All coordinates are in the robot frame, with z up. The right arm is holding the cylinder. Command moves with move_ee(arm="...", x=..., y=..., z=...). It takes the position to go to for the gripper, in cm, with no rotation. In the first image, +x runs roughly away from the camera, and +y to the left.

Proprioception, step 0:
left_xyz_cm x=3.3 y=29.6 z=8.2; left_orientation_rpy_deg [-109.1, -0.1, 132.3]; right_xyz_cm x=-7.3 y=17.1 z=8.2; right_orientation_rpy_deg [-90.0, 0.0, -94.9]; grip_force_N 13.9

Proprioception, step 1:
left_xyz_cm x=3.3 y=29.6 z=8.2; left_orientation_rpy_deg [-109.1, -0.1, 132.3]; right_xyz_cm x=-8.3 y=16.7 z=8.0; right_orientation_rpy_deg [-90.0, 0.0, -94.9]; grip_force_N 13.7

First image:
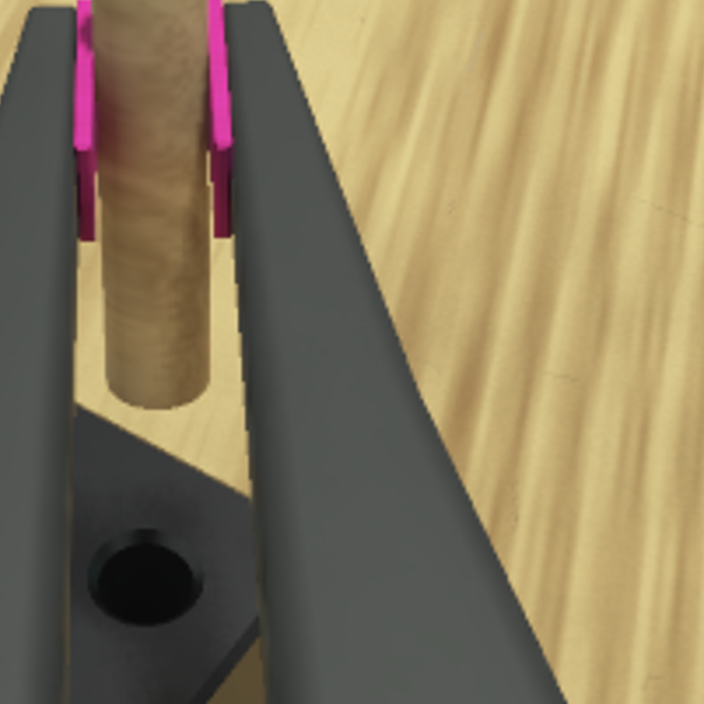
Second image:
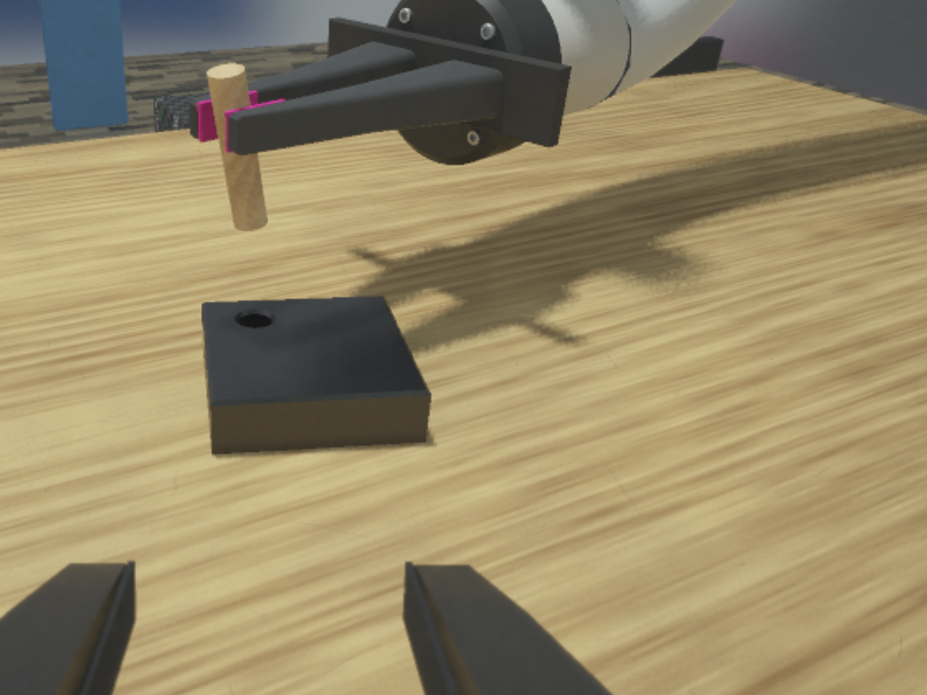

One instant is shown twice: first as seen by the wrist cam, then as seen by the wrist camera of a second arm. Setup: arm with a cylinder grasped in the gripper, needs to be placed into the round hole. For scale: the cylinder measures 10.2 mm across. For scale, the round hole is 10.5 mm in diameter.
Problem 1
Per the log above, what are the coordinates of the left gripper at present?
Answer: x=3.3 y=29.6 z=8.2
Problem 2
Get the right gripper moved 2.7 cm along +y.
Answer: move_ee(arm="right", x=-8.3, y=19.4, z=8.0)
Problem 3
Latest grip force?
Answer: 13.7 N
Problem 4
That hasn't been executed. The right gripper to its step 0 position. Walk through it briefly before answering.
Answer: Now at x=-8.3 y=16.7 z=8.0
Move by x=1.0 y=0.4 z=0.2
x: -8.3 + 1.0 = -7.3
y: 16.7 + 0.4 = 17.1
z: 8.0 + 0.2 = 8.2
So: move_ee(arm="right", x=-7.3, y=17.1, z=8.2)
